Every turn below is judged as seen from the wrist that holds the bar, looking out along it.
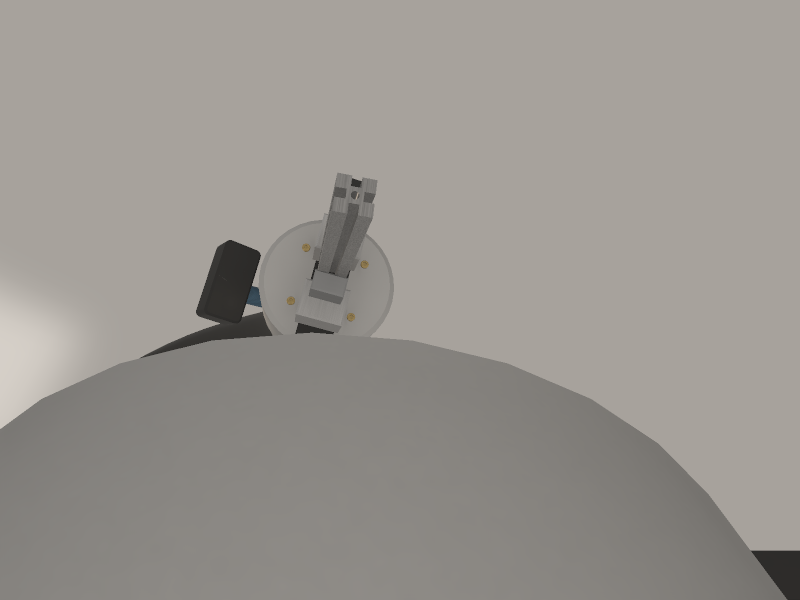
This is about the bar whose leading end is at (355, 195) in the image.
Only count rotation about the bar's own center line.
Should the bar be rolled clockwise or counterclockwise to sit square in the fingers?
Counterclockwise

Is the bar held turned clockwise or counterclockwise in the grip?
Clockwise
